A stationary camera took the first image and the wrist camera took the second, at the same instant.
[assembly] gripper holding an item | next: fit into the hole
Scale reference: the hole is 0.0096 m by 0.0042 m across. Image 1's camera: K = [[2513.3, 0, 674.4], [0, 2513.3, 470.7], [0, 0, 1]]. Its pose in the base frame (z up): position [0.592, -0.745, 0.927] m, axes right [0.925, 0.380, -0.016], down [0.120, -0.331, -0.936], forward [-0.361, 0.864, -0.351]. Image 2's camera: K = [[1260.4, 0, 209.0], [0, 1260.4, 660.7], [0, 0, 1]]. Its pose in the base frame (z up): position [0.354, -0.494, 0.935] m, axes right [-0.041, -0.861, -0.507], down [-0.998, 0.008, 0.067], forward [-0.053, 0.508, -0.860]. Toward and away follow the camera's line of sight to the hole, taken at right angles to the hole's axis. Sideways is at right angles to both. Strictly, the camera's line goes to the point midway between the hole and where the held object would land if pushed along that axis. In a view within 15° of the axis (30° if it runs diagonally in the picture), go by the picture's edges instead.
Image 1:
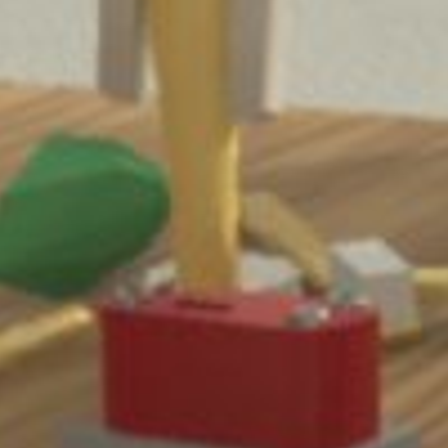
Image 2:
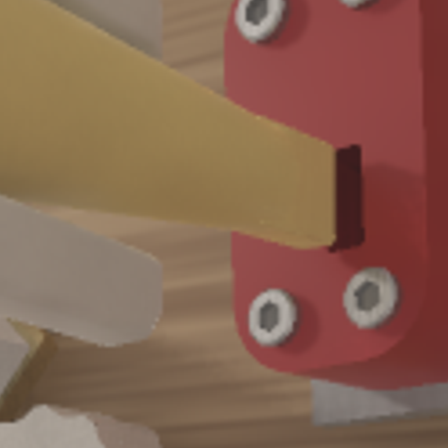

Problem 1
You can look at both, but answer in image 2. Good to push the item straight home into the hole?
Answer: Not yet. Swing the item's back end 2 degrees toward the top of the picture, pivoting on its tip. Turn it 3 degrees anticlockwise, as seen from its back end. Move the item 0.8 mm toward the top of the picture and 1.3 mm toward the viewer. Then guide it straight in.
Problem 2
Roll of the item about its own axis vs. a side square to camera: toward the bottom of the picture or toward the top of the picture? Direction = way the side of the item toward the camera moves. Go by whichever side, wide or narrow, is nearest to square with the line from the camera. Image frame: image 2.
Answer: Up
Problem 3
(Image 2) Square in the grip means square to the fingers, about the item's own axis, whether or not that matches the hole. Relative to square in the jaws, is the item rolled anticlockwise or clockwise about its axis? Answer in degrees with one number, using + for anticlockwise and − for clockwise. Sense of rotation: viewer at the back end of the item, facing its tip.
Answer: -3
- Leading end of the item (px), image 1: (208,289)
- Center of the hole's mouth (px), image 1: (203,305)
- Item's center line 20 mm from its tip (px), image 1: (200,153)
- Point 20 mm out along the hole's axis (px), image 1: (200,170)
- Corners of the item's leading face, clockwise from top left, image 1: (176,289), (191,286), (240,289), (225,293)
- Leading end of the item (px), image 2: (318,198)
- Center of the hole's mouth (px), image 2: (343,199)
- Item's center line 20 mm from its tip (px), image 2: (190,155)
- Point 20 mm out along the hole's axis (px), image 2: (220,145)
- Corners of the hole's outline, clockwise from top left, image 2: (323,153), (361,142), (364,245), (326,254)
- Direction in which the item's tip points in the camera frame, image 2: [0.60, -0.11, 0.79]
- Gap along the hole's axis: 2.1 mm
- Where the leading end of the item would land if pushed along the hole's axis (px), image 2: (329,202)
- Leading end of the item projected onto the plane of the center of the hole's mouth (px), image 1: (208,303)
